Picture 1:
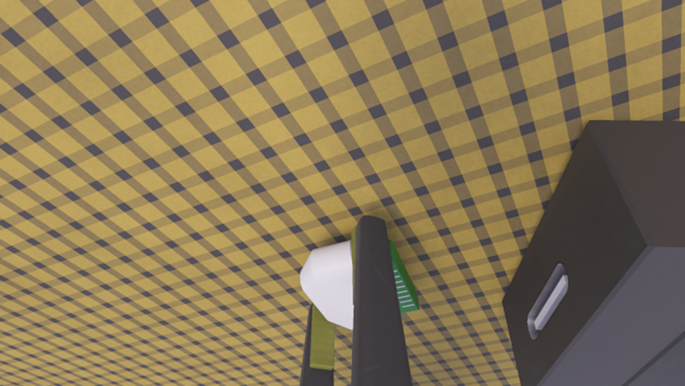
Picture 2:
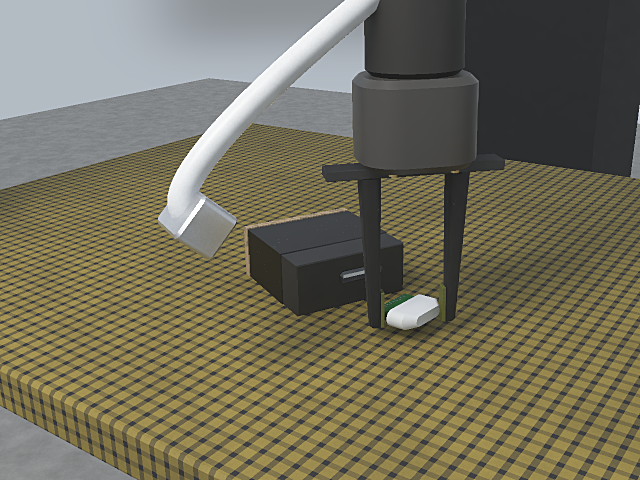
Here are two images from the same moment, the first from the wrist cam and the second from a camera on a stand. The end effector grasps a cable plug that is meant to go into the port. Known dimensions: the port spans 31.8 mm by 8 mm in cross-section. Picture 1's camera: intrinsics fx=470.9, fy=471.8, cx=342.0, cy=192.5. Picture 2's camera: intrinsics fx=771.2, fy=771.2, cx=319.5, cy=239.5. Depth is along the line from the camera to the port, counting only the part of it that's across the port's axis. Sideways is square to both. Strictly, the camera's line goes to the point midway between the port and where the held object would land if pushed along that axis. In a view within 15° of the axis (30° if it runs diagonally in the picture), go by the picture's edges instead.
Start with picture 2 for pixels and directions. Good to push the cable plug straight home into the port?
Not yet. Swing the cable plug's tail end 15° toward the bottom of the picture and 13° to the near side, pivoting on its leading end. Shift the cable plug 6.0 mm toward the top of the picture and 5.5 mm to the near side. Then guide it straight in.
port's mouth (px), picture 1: (545, 304)
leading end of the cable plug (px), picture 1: (406, 276)
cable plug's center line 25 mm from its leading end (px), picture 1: (324, 294)
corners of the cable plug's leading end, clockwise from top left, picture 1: (389, 234), (417, 292), (420, 313), (392, 257)
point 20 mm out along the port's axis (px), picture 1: (471, 302)
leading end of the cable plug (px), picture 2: (391, 305)
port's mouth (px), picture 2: (360, 273)
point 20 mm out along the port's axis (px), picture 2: (376, 284)
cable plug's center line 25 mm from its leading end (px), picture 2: (424, 315)
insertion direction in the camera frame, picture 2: [-0.47, -0.31, 0.83]
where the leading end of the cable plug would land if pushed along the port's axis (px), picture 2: (361, 284)
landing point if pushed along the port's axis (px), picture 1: (537, 278)
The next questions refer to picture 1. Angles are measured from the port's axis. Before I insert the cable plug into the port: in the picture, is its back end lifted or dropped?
Dropped
